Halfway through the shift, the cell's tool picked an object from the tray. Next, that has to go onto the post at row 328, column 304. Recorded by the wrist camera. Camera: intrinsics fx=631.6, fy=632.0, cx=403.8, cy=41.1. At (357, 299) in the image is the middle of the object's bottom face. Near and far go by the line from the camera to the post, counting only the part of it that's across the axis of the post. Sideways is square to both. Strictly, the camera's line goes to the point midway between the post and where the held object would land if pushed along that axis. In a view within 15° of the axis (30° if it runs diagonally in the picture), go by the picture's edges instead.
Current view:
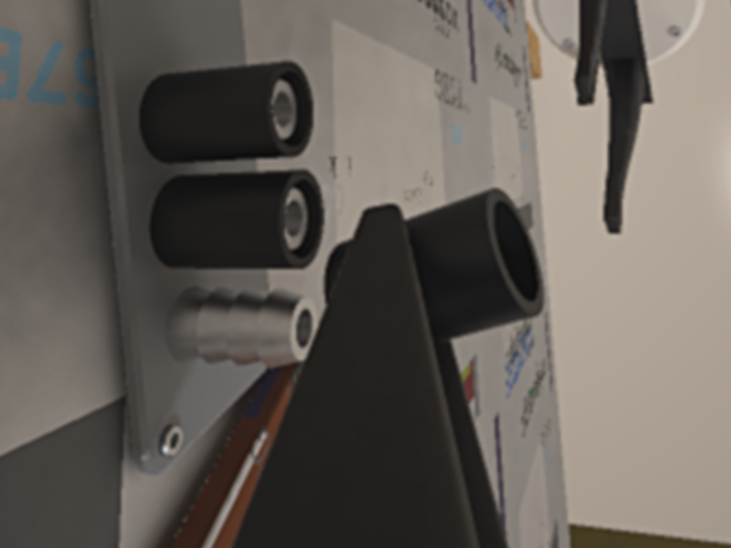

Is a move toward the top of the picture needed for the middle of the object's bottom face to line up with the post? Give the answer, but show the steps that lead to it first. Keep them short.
Leading end at (357, 299), post at (304, 328)
Gap along the axis ≈ 17.8 mm
Pushed straight on, it lands at (258, 297)
Its miss has a component of 29.5 px toward the top of the picture
Scale that way ≈ 6.21 px/mm
Offset = 29.5 / 6.21 = 4.8 mm
So: no
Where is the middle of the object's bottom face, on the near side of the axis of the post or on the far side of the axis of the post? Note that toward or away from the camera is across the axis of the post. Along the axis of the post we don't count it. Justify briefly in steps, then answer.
Leading end at (357, 299), post at (304, 328)
Gap along the axis ≈ 17.8 mm
Pushed straight on, it lands at (258, 297)
Its miss has a component of 49.1 px to the near side
Scale that way ≈ 2.75 px/mm
Offset = 49.1 / 2.75 = 17.9 mm
So: near side
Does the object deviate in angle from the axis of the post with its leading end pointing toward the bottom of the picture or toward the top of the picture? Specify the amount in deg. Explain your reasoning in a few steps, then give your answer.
Leading end at (357, 299)
20 mm back along its center line: (469, 263)
If it were straight, that would be at (482, 302)
The difference has a component of 36.6 px toward the top of the picture
At about 7.29 px/mm, that's 36.6 / 7.29 = 5.0 mm
Its rear end leans asin(5.0 / 20) = 14° that way, so its leading end points toward the bottom of the picture
So: 14° down
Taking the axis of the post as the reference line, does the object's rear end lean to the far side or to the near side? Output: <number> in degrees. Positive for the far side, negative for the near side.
-11
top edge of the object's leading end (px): (348, 241)
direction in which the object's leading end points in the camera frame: [-0.85, 0.40, 0.35]
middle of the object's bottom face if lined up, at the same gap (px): (394, 331)
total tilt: 18°
